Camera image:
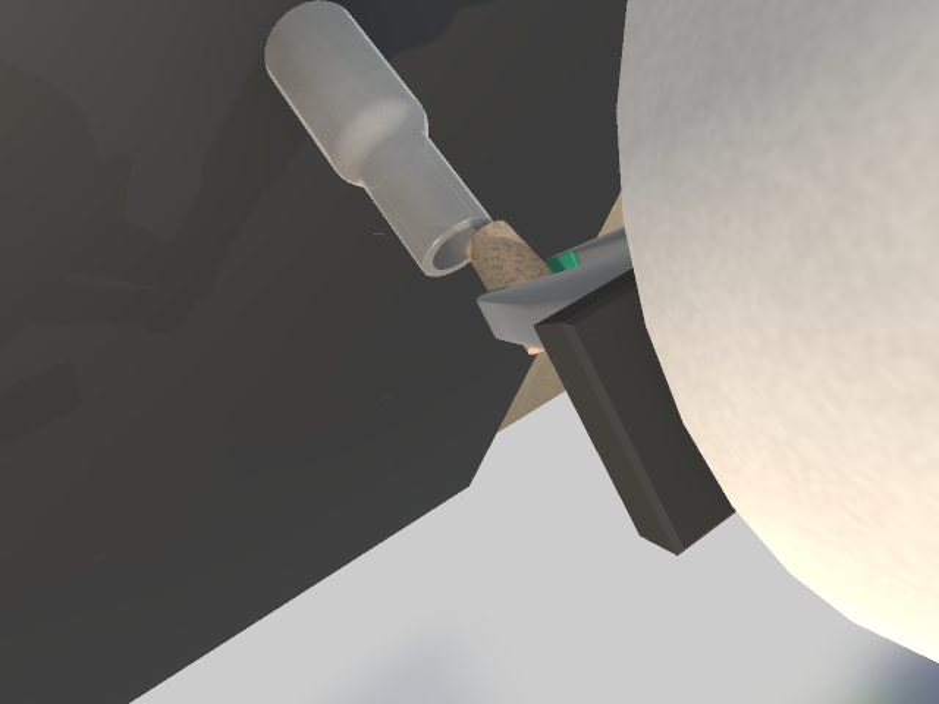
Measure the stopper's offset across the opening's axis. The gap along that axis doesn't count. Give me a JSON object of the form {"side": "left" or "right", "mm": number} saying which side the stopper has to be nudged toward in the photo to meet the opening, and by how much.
{"side": "left", "mm": 8}
